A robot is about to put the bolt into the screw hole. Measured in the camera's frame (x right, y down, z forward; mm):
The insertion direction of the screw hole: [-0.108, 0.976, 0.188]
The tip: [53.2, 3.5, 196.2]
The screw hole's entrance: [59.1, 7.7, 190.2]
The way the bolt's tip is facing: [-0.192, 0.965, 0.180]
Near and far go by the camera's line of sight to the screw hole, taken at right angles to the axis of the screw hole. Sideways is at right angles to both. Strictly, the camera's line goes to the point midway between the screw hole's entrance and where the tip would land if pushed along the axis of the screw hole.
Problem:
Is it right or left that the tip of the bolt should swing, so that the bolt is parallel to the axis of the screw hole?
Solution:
Right
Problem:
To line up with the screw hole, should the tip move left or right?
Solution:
Right
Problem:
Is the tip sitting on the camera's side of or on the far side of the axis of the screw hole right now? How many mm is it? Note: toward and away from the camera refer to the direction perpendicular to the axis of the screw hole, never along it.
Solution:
Far side, 4.6 mm
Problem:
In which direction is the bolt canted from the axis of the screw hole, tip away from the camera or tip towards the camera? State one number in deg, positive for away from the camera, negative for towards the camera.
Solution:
-2
